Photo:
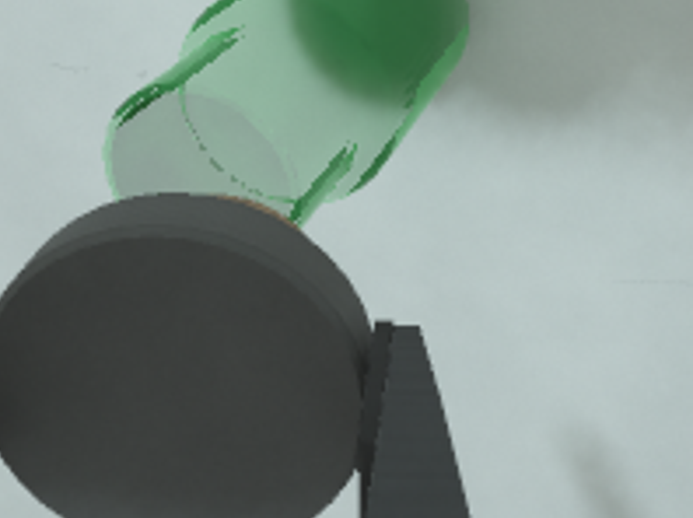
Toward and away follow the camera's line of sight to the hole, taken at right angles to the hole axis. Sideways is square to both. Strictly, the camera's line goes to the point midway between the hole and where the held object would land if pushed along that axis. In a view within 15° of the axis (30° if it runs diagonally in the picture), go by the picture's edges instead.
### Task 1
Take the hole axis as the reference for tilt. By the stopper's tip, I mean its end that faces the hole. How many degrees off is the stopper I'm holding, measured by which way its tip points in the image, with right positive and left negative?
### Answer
-8°
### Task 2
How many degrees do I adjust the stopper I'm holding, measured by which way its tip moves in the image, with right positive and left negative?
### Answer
8°
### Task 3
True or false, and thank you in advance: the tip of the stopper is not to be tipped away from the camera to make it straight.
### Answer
True
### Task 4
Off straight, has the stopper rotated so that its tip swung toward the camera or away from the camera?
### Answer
Away from the camera
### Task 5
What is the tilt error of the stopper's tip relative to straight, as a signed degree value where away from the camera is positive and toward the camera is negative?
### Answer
+14°
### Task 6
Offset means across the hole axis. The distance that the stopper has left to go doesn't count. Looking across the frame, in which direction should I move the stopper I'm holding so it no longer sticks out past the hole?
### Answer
To the left.
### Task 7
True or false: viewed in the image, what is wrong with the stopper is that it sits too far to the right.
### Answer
True
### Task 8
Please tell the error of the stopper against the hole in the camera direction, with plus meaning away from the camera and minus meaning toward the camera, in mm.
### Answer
-13.7 mm
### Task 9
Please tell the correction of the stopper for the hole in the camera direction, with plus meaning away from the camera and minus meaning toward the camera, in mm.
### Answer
+13.7 mm
